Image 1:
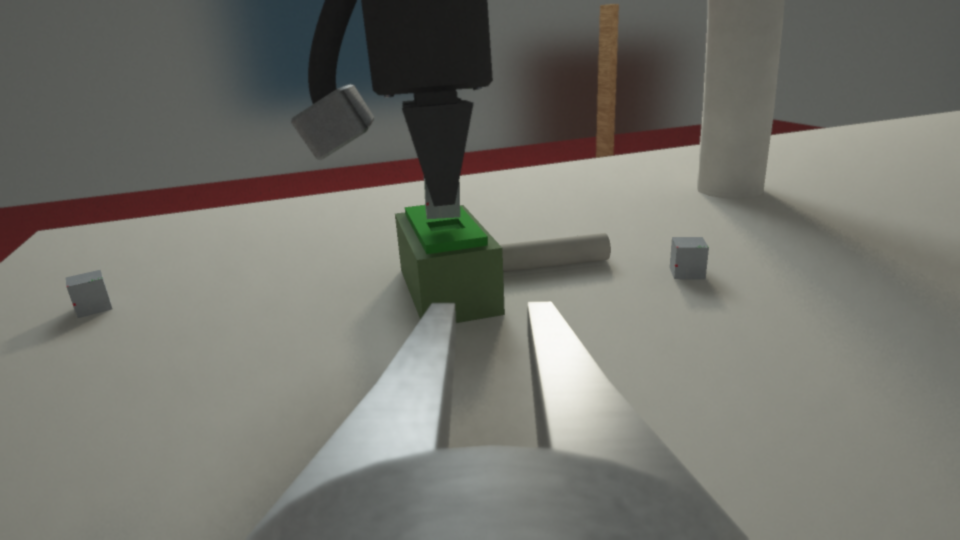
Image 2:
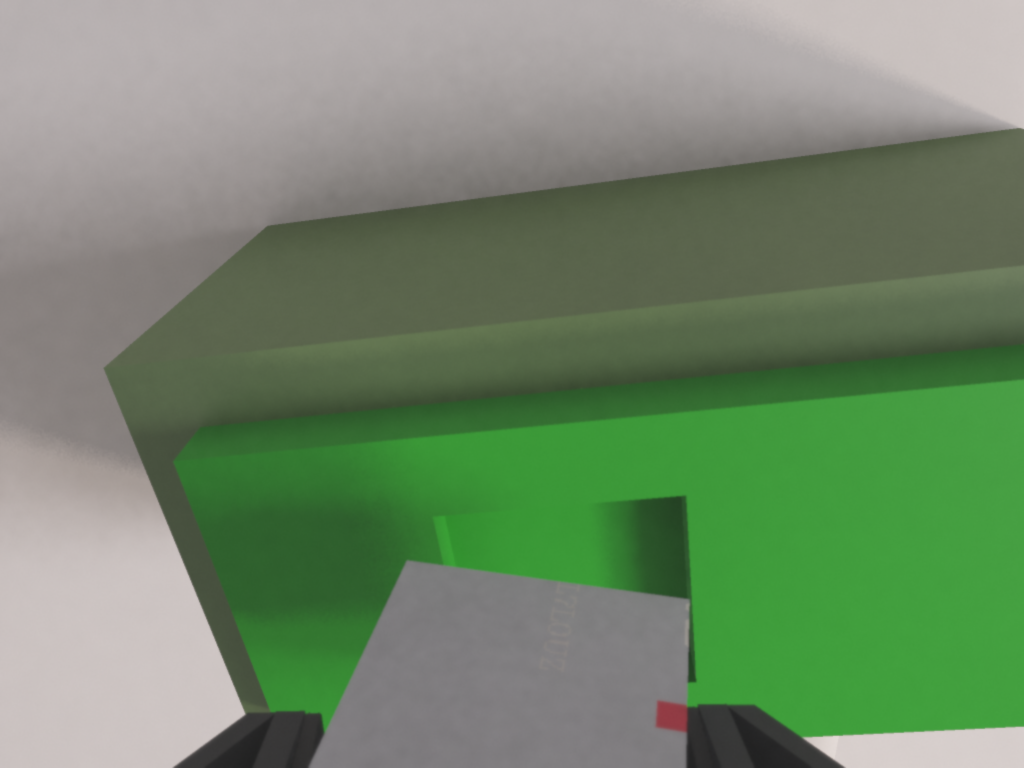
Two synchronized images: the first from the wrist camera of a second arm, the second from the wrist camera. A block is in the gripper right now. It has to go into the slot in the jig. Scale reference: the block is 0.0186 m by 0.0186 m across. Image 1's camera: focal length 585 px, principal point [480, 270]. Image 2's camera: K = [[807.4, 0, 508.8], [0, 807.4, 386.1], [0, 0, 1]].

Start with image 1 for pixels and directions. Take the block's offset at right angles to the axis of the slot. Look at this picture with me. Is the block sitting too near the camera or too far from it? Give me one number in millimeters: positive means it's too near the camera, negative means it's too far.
+2.2 mm

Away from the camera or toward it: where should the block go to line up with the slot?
Away from it

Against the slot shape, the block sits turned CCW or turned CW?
CW

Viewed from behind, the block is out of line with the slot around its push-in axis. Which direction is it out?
Clockwise

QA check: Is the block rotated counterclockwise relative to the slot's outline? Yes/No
No

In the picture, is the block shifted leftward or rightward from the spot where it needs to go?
It's shifted leftward.

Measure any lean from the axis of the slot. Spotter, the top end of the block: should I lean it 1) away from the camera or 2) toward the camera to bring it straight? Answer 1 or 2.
1

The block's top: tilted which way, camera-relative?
Toward the camera.

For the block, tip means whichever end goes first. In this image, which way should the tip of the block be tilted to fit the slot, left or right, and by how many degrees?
Right, 2 degrees
